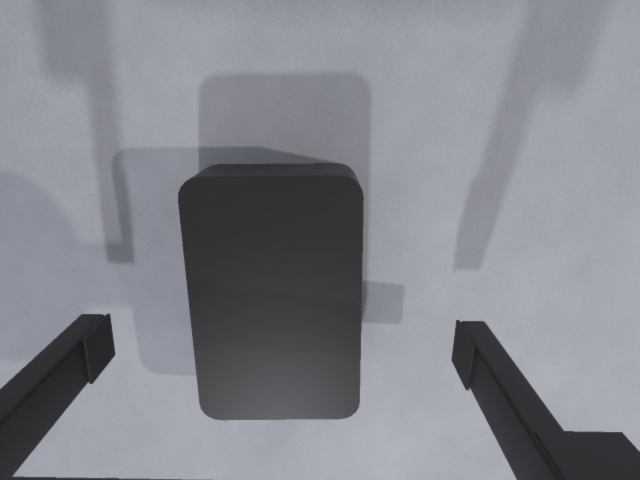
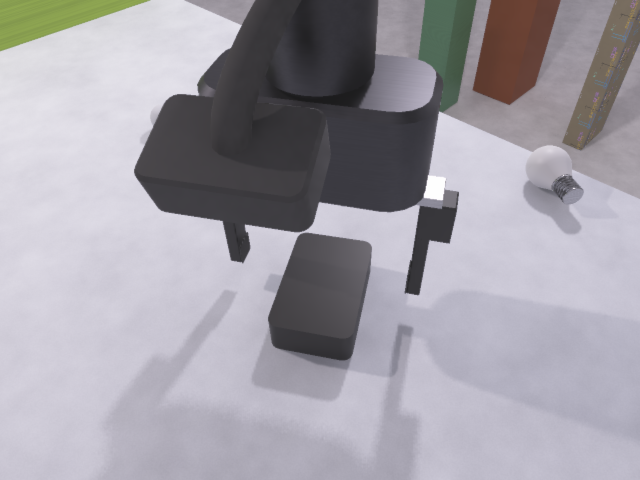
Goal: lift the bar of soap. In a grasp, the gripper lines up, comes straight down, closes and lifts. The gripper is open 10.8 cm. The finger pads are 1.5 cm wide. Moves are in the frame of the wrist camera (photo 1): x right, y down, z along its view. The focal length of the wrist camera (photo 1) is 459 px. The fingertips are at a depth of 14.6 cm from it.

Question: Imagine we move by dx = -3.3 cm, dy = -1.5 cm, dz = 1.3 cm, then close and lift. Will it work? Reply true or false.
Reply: false

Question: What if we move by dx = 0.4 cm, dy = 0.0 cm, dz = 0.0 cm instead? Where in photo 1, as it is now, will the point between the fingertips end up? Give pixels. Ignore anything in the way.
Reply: (295, 337)

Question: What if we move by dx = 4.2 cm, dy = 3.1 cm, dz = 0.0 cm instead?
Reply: (415, 433)

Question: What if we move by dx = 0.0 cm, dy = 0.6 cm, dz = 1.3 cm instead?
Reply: (286, 345)

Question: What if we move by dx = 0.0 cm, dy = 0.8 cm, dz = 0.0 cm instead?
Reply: (283, 364)

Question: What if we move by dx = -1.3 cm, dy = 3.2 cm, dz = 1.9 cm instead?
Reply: (250, 414)

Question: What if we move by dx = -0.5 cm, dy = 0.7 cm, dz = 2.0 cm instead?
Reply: (274, 344)
